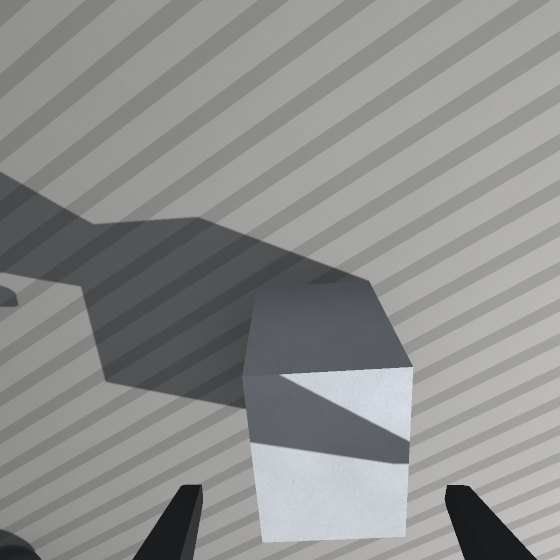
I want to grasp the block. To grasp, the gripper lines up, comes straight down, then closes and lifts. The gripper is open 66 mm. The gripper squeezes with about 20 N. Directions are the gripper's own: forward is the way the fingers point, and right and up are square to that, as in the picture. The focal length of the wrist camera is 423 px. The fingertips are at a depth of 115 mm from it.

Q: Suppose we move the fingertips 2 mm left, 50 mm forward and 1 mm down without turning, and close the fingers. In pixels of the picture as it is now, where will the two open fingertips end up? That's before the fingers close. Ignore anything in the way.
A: (220, 386) and (392, 385)

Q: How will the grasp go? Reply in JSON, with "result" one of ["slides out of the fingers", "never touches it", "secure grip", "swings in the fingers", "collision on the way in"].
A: {"result": "secure grip"}

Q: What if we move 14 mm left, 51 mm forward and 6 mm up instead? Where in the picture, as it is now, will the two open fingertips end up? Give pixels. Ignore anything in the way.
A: (188, 367) and (361, 366)

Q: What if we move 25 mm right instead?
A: (295, 491) and (539, 491)

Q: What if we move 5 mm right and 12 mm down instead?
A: (223, 523) and (457, 523)

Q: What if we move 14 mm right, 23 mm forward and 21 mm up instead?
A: (256, 375) and (473, 374)

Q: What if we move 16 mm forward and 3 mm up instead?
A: (211, 441) and (428, 442)

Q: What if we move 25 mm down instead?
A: (208, 554) and (434, 555)

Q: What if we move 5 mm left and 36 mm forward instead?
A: (207, 407) and (395, 407)

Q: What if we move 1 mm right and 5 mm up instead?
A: (203, 477) and (450, 477)
